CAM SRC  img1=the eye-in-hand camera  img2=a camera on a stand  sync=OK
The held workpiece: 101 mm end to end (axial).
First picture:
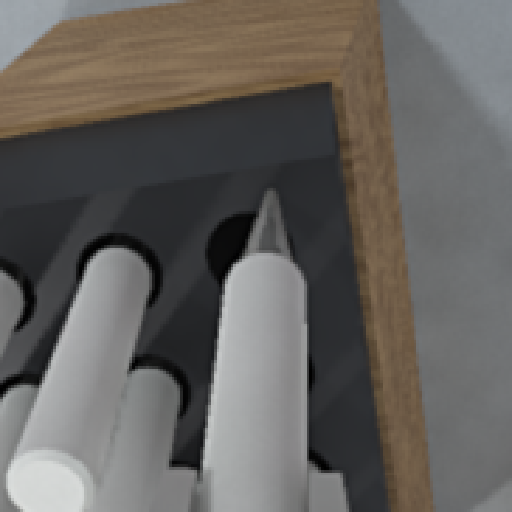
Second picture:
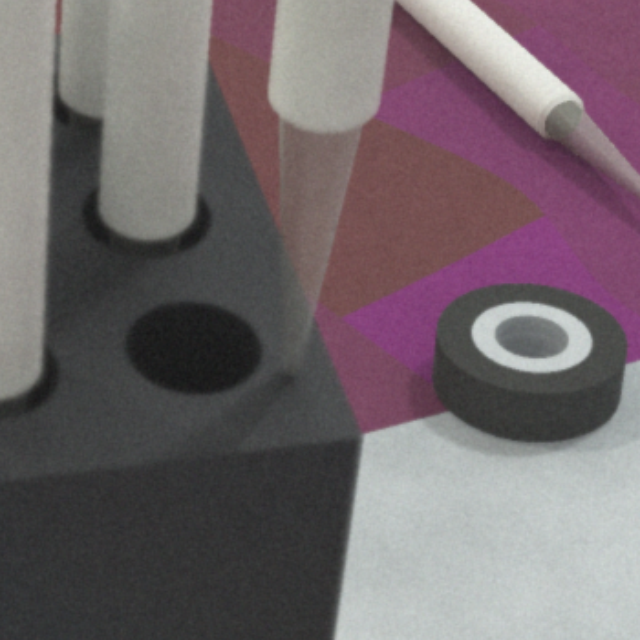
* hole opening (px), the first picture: (250, 255)
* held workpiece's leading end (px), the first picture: (271, 195)
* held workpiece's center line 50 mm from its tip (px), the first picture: (262, 335)
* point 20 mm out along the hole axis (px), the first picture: (244, 307)
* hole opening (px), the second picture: (193, 347)
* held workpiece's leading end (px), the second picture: (291, 369)
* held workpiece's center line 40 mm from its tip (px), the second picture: (326, 70)
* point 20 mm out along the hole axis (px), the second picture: (205, 204)
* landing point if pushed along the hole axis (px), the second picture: (291, 370)
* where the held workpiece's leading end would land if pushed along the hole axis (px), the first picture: (271, 194)
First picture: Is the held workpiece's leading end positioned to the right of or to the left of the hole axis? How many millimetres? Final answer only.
right, 2.5 mm
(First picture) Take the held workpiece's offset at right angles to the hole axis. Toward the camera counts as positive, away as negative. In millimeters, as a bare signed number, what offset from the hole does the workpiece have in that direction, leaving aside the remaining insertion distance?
10.3
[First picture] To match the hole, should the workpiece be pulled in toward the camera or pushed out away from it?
Pushed out
